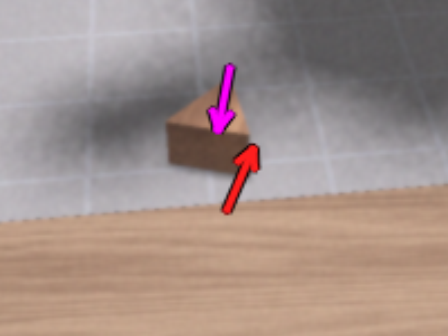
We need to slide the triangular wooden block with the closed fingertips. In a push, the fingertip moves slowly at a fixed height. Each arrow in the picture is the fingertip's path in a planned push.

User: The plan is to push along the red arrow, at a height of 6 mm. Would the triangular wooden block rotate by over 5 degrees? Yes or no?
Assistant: Yes
